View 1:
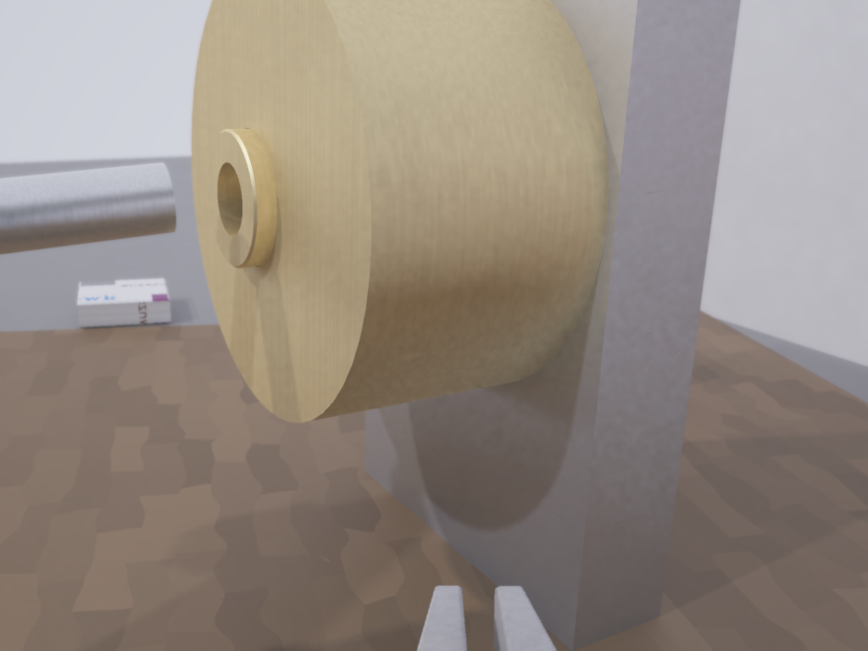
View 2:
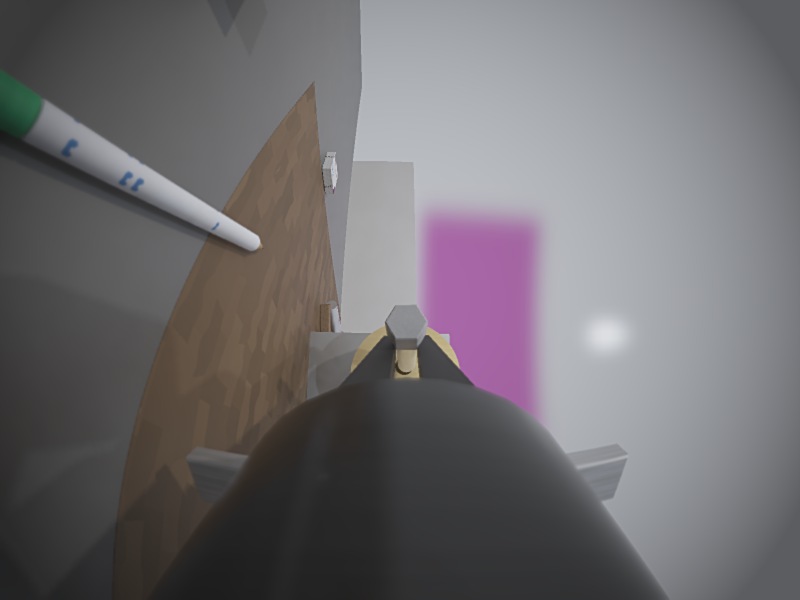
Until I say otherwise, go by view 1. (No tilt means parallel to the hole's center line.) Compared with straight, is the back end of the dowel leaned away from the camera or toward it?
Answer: Away from the camera

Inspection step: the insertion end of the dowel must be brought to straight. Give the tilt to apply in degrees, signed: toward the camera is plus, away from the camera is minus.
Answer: -6°

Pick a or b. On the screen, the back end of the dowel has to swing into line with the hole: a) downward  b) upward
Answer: b

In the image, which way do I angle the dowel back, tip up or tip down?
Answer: Tip down

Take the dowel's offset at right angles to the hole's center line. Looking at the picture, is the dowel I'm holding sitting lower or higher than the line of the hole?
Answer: higher

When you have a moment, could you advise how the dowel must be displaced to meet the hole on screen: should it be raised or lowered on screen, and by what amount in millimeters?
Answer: Lowered, 0.8 mm
